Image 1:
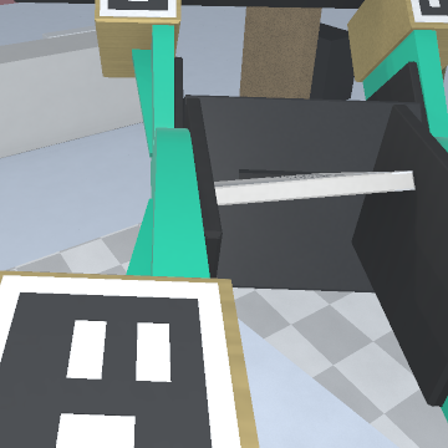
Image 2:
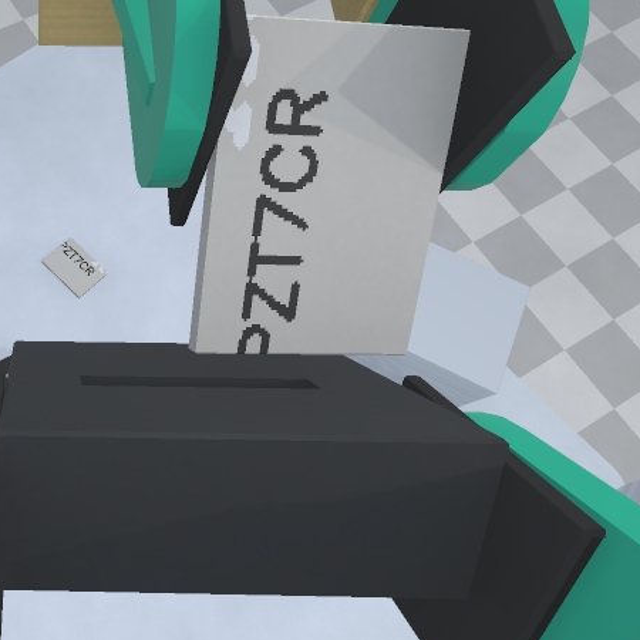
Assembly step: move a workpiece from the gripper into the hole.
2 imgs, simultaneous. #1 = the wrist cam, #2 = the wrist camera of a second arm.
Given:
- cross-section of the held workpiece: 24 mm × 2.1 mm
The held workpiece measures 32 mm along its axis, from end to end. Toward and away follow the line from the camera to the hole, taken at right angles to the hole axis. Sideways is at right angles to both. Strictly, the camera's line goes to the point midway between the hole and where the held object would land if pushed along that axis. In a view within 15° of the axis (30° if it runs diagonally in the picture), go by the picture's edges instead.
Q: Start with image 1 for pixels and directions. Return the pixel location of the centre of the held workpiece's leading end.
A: [252, 184]

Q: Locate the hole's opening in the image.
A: [309, 181]

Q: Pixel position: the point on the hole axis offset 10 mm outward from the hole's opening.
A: [329, 180]

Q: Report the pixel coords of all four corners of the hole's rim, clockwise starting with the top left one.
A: [238, 169], [380, 174], [381, 194], [238, 189]

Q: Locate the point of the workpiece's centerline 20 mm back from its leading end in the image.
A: [281, 186]

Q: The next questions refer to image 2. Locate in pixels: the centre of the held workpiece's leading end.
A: [297, 352]

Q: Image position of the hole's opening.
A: [196, 382]

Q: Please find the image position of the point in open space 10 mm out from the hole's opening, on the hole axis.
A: [206, 291]

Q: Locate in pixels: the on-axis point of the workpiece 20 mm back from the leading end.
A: [327, 158]

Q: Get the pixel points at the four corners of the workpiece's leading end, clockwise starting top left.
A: [188, 349], [393, 351], [406, 355], [195, 354]

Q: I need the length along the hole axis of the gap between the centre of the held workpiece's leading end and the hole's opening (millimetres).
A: 3.2

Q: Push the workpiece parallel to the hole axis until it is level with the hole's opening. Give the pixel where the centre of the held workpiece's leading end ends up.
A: [293, 381]

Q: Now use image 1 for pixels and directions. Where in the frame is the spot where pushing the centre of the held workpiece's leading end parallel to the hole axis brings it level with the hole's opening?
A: [249, 185]

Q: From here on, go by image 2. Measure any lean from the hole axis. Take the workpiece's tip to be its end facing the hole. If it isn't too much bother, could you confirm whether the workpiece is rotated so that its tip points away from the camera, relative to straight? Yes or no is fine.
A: No

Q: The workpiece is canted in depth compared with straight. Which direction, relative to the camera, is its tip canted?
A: Toward the camera

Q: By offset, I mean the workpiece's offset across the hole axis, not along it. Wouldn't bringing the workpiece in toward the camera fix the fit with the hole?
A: Yes

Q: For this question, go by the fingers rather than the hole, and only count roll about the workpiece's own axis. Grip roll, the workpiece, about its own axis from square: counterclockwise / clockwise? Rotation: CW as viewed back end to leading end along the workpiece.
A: Counterclockwise

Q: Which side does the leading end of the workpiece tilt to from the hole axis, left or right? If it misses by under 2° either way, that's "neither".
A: neither

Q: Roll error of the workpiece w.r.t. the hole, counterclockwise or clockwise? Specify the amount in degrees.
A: 7° counterclockwise

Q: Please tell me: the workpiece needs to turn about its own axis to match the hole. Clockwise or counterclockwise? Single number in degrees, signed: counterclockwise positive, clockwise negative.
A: -7
